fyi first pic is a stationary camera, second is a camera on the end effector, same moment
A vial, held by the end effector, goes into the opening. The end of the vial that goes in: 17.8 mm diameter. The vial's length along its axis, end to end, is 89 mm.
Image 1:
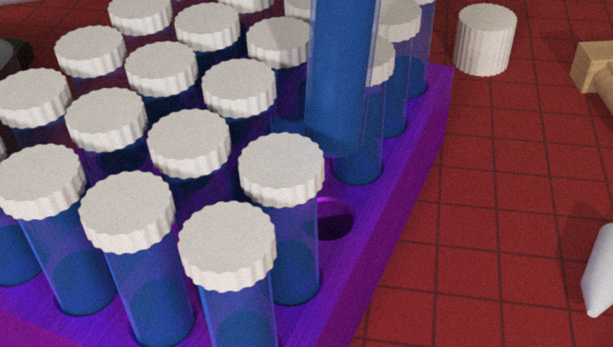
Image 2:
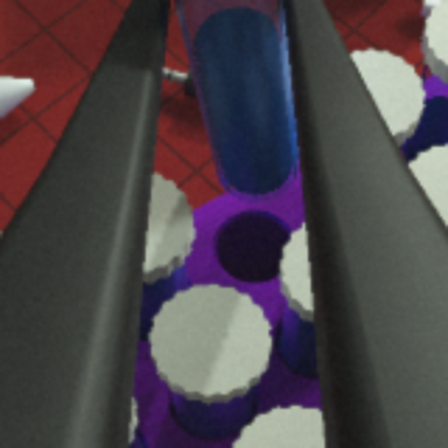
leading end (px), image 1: (333, 141)
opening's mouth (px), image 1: (326, 218)
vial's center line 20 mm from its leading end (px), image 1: (338, 82)
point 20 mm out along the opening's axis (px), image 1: (325, 175)
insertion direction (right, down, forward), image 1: [0.03, 0.73, 0.68]
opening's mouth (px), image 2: (254, 247)
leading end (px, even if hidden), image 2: (257, 167)
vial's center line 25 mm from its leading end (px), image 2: (248, 110)
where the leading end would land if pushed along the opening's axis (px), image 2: (253, 232)
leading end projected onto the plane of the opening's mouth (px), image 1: (333, 225)

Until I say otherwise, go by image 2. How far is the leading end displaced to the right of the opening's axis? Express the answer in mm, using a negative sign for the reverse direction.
-0.4

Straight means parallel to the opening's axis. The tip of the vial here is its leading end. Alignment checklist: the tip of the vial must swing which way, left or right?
left

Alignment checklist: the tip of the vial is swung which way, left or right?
right

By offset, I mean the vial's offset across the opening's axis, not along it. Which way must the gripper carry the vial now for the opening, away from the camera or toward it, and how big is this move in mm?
Toward the camera, 4.0 mm.

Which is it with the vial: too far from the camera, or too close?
Too far from the camera, 4.0 mm.

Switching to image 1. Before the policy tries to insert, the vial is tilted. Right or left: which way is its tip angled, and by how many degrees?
Left, 5 degrees

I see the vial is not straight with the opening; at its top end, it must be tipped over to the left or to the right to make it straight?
It must be tipped to the left.

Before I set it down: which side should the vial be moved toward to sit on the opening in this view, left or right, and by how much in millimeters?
Left, 2.4 millimeters

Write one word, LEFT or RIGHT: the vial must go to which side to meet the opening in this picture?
LEFT
